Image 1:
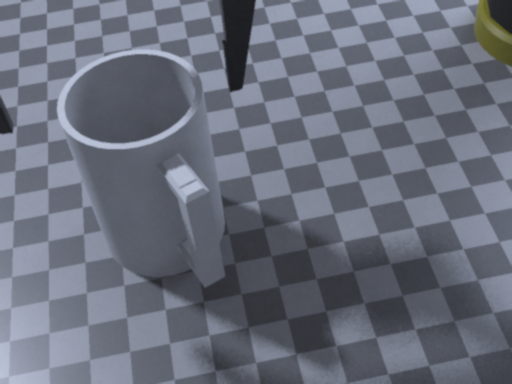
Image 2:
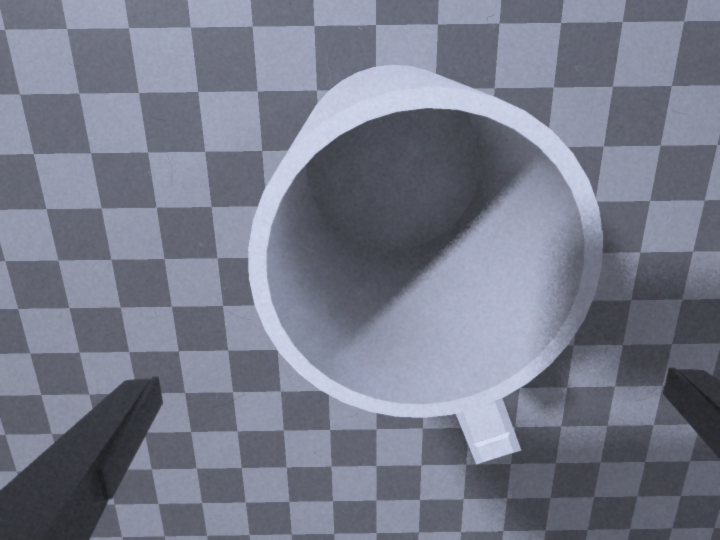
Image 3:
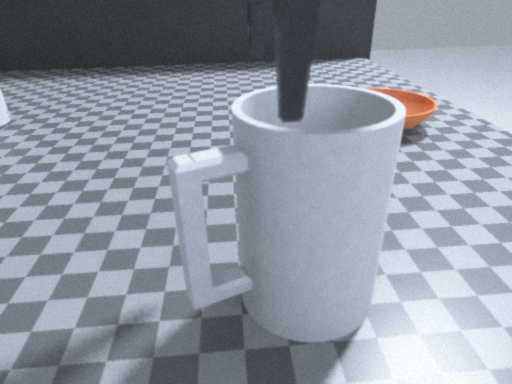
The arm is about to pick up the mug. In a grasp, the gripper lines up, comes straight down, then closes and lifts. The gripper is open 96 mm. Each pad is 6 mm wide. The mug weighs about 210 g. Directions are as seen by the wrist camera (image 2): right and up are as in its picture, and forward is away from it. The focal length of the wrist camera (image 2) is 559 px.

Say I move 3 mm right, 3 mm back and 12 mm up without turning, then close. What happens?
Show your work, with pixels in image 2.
Open fingertips: (171, 327) and (691, 318)
Their height above the table: 109 mm
Way in: clear.
Between the pads: nothing. They close 9 mm short of it.
Answer: The fingers miss it, and close on air.

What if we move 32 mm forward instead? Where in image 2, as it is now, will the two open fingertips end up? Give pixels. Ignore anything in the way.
(207, 361) and (593, 354)

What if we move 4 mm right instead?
(183, 389) and (687, 380)

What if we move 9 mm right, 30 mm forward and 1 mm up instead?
(243, 359) and (637, 352)

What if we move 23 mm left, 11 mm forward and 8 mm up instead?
(71, 337) and (528, 329)
